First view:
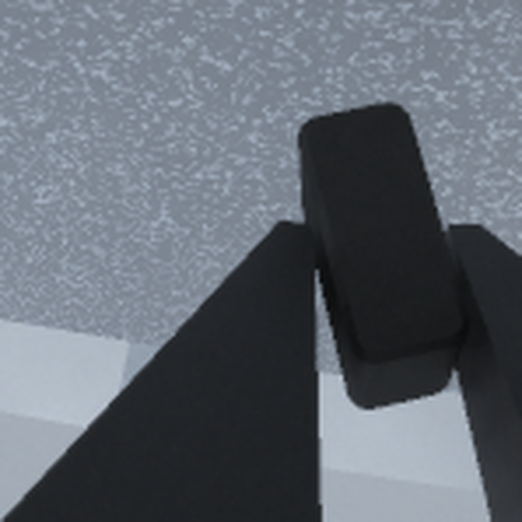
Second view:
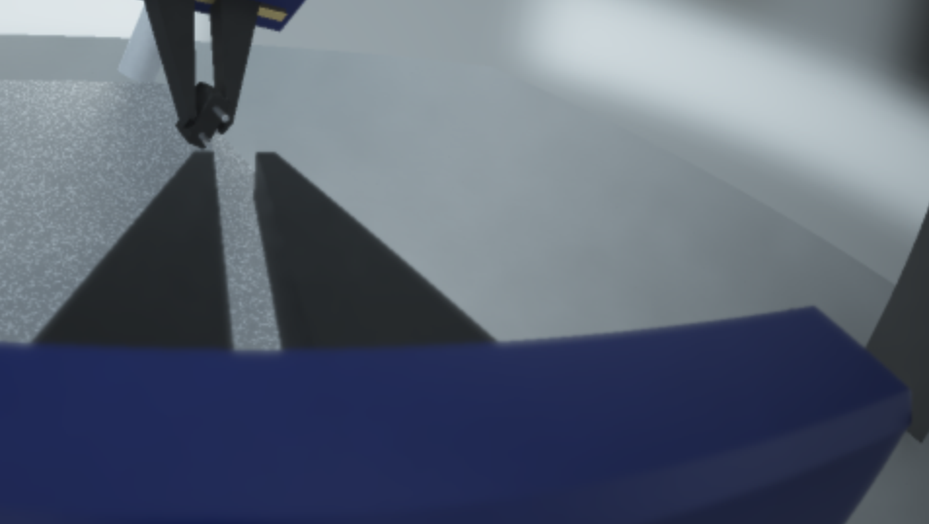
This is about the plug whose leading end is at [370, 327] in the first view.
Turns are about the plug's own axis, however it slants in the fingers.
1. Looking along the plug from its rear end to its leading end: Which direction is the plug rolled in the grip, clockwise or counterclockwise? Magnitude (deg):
14 degrees counterclockwise
